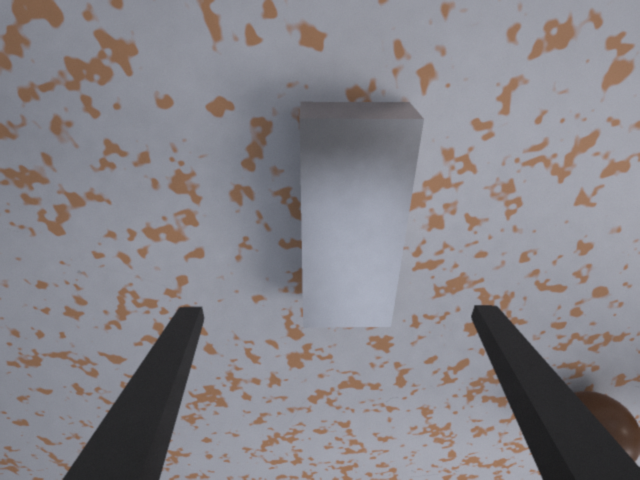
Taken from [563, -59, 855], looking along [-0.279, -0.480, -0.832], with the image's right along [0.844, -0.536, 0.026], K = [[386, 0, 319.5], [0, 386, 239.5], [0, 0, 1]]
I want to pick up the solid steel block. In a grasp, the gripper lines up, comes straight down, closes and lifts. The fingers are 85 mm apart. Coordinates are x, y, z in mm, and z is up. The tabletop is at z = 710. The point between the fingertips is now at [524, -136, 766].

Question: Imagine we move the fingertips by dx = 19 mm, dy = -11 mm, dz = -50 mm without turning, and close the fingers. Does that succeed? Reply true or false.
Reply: true

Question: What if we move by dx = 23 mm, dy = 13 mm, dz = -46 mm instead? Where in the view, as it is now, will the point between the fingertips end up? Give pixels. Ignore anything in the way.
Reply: [365, 180]
